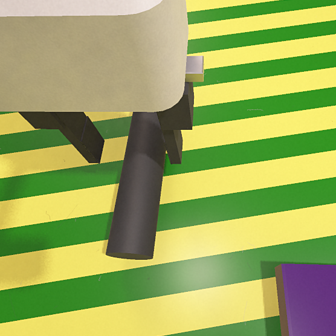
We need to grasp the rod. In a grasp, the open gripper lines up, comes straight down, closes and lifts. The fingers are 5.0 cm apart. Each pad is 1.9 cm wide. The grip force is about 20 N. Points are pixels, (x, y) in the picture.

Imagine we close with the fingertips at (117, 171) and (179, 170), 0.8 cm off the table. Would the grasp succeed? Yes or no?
Yes
